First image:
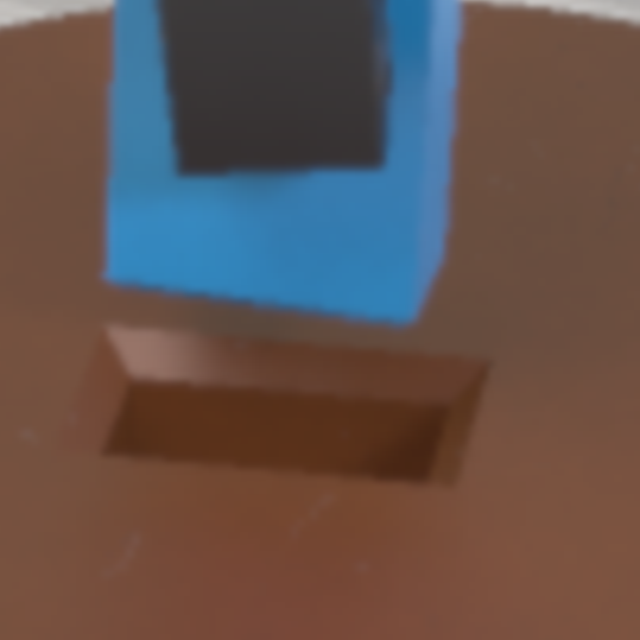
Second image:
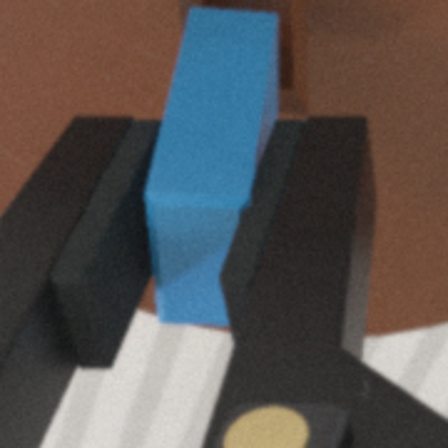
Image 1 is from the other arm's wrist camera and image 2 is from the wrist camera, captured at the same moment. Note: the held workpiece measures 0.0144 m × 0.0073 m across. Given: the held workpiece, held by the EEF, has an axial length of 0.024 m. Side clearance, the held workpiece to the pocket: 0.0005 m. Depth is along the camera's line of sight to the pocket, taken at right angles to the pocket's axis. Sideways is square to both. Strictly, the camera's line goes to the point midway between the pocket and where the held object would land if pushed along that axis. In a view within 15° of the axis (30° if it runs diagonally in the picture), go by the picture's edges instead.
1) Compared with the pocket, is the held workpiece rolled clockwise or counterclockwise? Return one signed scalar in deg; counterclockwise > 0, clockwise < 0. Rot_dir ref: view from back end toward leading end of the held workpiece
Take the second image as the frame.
-2

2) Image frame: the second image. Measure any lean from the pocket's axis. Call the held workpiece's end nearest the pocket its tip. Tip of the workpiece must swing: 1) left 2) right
2

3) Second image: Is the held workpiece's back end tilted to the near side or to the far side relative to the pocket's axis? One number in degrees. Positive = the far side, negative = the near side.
1

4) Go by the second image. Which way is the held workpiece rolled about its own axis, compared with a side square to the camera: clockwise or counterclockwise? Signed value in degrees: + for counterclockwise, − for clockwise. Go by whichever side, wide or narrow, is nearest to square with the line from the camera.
9

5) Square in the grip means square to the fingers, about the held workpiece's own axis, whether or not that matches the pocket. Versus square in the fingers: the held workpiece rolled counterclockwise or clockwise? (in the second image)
Clockwise

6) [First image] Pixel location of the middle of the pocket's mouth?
[274, 404]

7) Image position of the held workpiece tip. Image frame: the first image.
[275, 279]

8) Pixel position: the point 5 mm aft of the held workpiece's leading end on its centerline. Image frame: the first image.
[279, 182]

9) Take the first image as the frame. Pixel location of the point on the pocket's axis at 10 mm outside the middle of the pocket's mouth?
[272, 217]

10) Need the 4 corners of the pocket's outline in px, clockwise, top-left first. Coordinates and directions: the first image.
[131, 346], [451, 373], [424, 464], [95, 435]

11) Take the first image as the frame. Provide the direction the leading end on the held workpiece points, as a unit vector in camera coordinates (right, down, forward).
[-0.01, 0.90, 0.43]

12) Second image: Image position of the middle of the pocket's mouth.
[244, 31]

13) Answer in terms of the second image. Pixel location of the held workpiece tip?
[236, 71]

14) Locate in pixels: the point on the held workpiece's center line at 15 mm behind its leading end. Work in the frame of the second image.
[216, 184]

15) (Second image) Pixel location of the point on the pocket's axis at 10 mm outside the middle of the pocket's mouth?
[224, 93]

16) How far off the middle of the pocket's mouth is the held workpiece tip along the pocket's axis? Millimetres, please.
6.5 mm

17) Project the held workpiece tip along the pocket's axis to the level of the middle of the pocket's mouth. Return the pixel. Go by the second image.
[249, 31]

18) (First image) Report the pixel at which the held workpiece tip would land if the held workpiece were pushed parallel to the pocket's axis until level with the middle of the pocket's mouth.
[276, 399]
